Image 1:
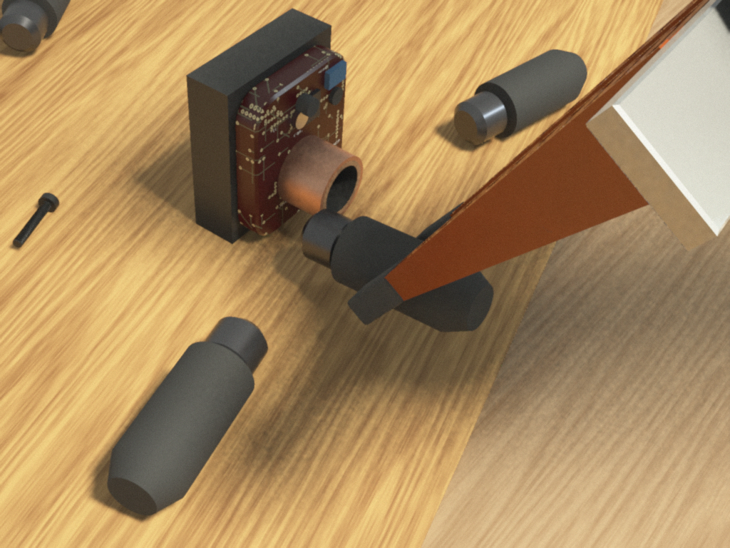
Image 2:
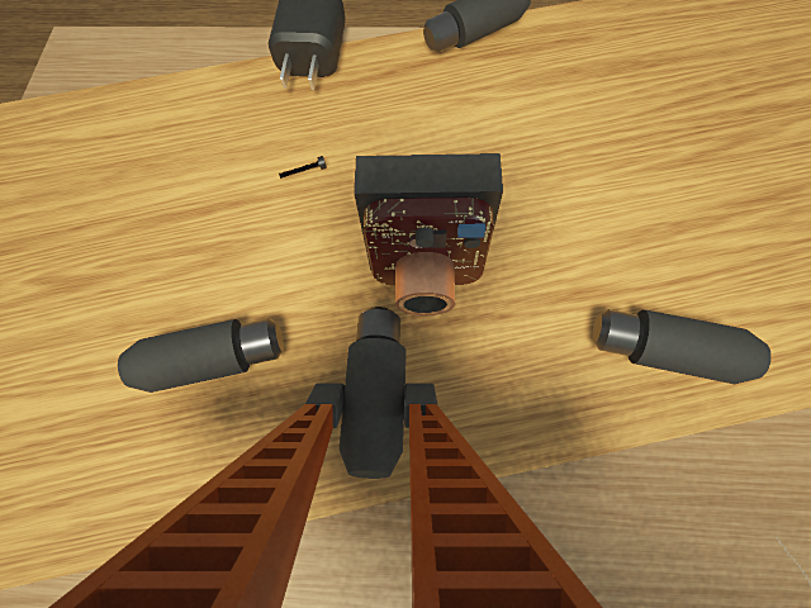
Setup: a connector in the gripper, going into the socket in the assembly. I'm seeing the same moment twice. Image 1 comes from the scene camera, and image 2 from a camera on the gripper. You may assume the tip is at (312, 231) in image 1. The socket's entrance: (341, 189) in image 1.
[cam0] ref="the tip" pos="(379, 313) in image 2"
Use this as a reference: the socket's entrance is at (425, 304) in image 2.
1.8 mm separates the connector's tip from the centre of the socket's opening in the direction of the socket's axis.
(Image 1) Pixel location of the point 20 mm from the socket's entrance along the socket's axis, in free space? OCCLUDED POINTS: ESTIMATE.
(400, 219)
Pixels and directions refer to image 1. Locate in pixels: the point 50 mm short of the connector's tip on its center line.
(466, 301)
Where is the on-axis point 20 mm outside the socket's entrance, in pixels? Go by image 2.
(425, 360)
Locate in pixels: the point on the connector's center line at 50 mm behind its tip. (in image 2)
(370, 460)
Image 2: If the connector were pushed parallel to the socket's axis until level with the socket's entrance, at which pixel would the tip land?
(379, 309)
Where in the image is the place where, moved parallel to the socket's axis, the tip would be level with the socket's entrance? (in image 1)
(307, 228)
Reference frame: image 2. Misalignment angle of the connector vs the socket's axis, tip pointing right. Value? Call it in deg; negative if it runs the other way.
2
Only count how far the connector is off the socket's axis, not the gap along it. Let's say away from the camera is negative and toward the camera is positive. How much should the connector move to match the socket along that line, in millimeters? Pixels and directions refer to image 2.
+4.2 mm
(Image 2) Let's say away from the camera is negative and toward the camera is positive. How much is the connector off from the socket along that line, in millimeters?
-4.2 mm
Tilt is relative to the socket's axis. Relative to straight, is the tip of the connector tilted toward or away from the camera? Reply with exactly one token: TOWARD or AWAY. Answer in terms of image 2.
AWAY
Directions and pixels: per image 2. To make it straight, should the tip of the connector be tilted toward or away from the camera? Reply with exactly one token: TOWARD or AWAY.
TOWARD
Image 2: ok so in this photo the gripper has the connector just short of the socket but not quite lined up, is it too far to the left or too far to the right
too far to the left
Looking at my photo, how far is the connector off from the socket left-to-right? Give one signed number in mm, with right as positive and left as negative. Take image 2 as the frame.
-15.7 mm
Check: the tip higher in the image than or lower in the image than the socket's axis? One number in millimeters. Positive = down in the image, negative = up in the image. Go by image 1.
14.0
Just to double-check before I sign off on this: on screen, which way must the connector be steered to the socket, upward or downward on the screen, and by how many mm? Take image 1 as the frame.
Upward, 14.0 mm
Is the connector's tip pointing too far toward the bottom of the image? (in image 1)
Yes
